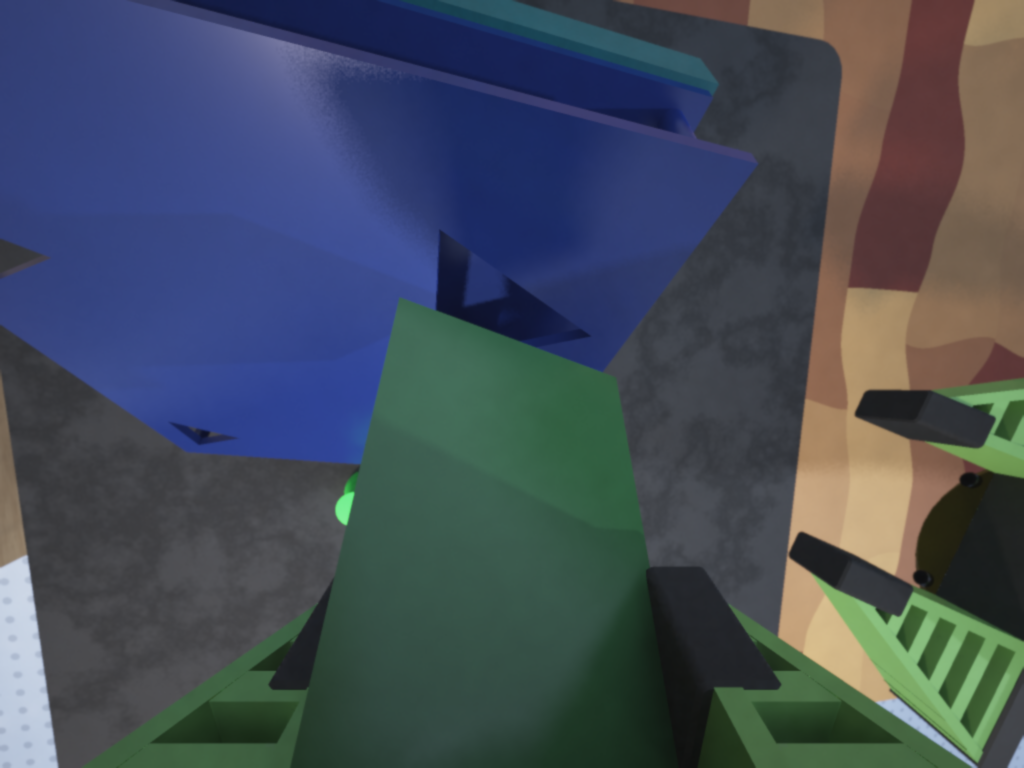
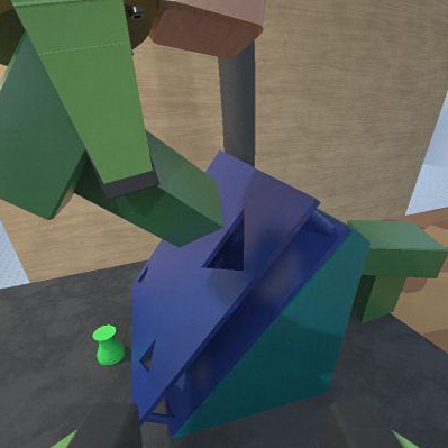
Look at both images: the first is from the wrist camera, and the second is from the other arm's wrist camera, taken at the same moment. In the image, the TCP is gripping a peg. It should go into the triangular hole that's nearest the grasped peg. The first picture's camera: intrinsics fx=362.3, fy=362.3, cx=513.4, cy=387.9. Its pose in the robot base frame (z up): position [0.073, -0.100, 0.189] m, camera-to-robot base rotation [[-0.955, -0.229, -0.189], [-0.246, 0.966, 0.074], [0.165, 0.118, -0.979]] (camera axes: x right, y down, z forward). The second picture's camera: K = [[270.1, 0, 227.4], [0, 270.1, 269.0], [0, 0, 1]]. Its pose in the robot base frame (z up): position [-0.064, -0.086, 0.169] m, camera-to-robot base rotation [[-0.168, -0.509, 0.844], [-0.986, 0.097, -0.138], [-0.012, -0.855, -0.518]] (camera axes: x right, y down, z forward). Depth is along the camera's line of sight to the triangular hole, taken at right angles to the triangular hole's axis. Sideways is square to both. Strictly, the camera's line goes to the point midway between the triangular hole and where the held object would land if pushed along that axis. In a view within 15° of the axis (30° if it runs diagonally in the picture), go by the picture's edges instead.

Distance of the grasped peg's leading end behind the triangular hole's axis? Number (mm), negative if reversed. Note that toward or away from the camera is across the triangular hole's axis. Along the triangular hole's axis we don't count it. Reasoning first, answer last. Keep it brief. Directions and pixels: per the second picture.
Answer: The second picture: tip at x=205, y=218, triangular hole at x=228, y=247
The first picture: tip at x=491, y=377, triangular hole at x=490, y=321
Let g be the gap along the axis, d the offset away from the second picture's camera, and s the offset downward in the second picture
s ≈ -6.9 mm
In the second picture it looks 17.3 mm out along the axis: 0.88 g + 0.47 d + 0.01 s = 17.3
In the first picture it looks 0.6 mm across the axis (right is positive): -1.0 d + 0.08 s = 0.6
Solving: g = 20.4 mm, d = -1.2 mm
Answer: -1.2
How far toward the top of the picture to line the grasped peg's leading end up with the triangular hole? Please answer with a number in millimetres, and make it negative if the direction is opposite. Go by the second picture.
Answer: -6.9
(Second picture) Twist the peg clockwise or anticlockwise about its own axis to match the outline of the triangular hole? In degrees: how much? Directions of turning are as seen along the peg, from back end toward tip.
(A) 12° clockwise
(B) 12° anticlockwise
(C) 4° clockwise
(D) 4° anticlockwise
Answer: A
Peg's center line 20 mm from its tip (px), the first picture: x=486, y=481
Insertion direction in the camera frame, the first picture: [0.00, -0.85, 0.53]
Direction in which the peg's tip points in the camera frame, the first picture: [0.00, -0.85, 0.53]
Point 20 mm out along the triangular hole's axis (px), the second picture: x=198, y=230
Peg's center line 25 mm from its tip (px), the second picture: x=161, y=191
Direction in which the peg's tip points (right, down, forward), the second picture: [0.76, 0.40, 0.51]
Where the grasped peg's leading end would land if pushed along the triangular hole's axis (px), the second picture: x=235, y=237
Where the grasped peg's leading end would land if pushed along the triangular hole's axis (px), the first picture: x=494, y=300
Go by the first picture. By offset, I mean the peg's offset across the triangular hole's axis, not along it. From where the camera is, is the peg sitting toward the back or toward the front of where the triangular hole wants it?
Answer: front
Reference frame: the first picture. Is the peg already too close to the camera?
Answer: Yes
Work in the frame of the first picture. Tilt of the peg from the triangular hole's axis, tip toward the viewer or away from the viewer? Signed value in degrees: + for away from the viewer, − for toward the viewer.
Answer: 0
